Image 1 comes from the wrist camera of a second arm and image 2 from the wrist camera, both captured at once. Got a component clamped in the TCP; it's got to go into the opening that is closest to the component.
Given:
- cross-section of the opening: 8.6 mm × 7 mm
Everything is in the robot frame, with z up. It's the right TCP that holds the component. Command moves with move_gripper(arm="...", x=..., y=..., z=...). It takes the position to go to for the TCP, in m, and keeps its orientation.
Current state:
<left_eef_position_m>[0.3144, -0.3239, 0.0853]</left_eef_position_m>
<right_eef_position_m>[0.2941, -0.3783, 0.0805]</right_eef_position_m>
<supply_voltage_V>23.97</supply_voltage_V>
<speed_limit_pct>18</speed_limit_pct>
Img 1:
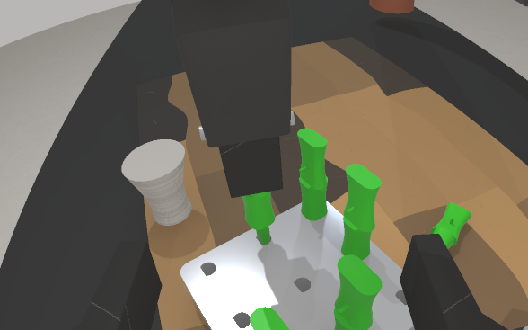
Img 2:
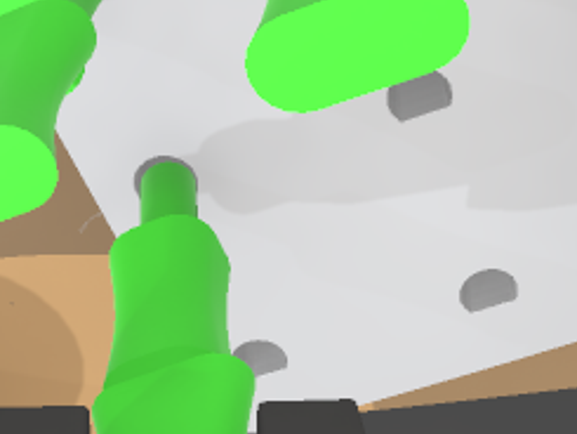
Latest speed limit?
18%
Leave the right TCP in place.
move_gripper(arm="right", x=0.2941, y=-0.3783, z=0.0805)
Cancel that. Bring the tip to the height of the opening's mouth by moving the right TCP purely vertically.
move_gripper(arm="right", x=0.2941, y=-0.3783, z=0.0801)
